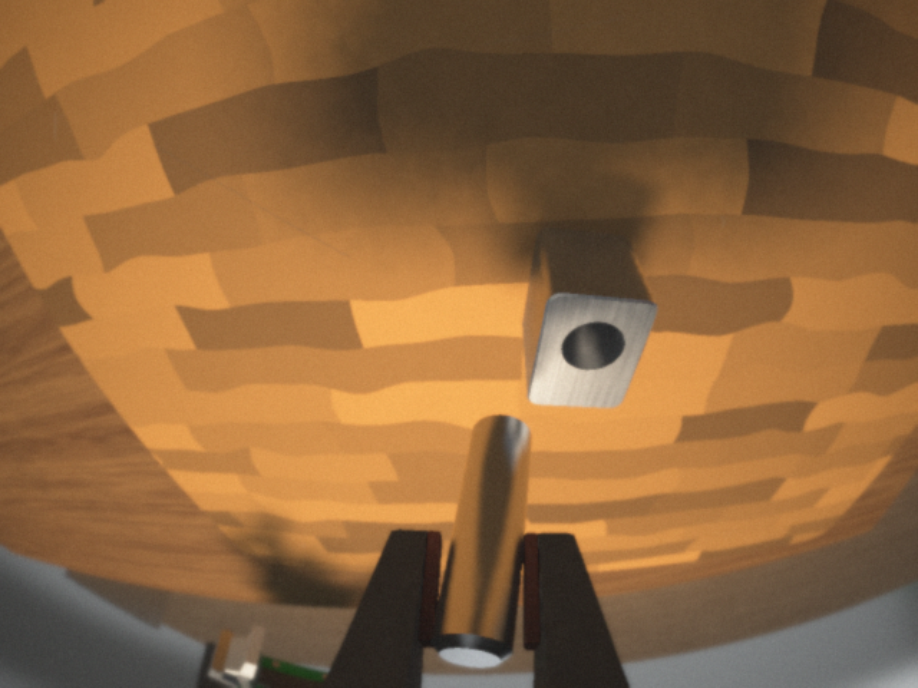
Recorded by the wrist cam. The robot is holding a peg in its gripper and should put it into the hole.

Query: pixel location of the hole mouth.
(593, 347)

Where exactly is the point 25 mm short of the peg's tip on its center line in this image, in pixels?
(489, 525)

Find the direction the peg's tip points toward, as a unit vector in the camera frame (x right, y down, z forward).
[0.15, -0.57, 0.81]

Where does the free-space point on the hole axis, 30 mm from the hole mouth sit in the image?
(615, 460)

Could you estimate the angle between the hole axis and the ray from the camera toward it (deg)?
43.9

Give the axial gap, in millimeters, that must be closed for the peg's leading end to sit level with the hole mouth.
13.0 mm

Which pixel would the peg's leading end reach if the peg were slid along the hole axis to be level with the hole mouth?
(501, 387)

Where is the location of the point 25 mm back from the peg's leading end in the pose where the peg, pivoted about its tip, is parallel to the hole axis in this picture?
(502, 534)

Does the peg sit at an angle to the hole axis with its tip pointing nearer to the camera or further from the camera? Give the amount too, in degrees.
7.9 deg further

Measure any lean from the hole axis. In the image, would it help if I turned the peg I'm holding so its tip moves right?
No

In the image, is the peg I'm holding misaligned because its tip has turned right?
Yes

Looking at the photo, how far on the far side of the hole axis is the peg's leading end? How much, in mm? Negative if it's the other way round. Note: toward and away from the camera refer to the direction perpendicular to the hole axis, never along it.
+9.6

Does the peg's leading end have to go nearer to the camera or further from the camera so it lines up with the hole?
Nearer
